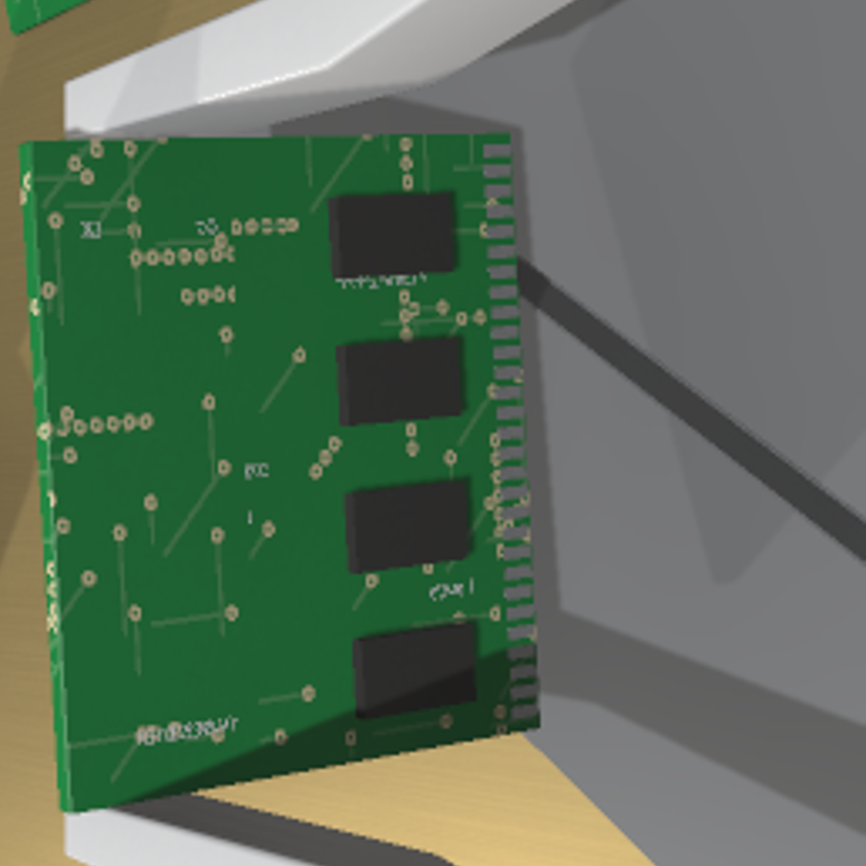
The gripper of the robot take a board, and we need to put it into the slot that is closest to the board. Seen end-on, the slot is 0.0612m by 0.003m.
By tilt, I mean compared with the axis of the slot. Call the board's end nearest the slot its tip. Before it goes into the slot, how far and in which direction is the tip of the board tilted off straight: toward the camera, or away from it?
3° toward the camera
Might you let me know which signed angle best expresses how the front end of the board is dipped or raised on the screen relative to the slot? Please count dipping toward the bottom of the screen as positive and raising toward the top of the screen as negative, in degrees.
+8°
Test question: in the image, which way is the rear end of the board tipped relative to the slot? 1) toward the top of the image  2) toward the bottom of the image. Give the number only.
1
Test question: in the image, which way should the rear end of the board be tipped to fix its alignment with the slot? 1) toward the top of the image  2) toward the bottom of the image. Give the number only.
2
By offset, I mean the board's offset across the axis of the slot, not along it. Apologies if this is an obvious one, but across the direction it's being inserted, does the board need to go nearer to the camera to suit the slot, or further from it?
nearer
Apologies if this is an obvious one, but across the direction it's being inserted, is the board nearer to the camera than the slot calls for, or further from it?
further
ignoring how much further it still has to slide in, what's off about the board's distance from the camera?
it's too far
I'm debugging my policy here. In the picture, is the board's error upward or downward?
Downward
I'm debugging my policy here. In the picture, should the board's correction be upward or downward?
Upward
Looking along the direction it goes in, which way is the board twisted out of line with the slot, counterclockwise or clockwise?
It's twisted 43° clockwise out of line.
